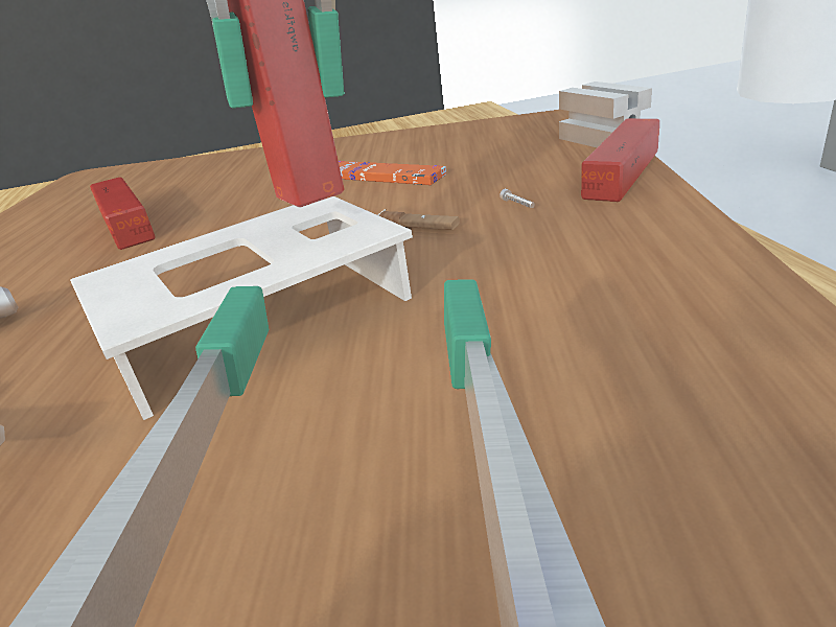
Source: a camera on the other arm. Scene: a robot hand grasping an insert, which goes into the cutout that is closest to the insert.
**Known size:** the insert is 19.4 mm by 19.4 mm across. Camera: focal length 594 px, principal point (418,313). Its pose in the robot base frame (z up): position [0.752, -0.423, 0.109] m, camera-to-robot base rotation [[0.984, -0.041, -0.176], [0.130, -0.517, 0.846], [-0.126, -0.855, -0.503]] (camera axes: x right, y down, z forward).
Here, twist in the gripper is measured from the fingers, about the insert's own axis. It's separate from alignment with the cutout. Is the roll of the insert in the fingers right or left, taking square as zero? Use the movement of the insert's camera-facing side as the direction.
right
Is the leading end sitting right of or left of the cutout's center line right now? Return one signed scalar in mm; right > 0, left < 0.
-2.5
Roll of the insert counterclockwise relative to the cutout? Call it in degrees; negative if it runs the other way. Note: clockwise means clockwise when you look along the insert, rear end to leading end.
0
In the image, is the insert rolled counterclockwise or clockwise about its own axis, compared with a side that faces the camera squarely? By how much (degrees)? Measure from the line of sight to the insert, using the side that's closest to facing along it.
22 deg counterclockwise
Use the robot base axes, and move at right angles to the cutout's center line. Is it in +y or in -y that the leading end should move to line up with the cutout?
+y
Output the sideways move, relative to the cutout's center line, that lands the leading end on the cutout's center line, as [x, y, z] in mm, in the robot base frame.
[0.3, 6.7, 0.0]
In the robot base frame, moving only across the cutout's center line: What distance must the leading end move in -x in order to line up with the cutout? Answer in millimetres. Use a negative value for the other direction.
-0.3
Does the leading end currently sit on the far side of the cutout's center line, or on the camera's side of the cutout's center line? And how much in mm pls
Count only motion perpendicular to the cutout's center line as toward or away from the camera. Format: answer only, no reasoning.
6.2 mm to the camera's side
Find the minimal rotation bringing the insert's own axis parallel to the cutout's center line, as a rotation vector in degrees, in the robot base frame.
[2, 2, 0]
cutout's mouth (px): (324,224)
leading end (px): (310,196)
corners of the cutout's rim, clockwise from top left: (289,226), (335,210), (360,222), (312,240)
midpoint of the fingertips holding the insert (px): (286,96)
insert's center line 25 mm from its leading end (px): (293,125)
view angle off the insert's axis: 75 deg
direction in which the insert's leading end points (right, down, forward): [0.15, 0.87, 0.47]
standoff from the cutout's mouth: 13.9 mm
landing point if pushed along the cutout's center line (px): (318,231)
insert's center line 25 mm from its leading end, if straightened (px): (294,125)
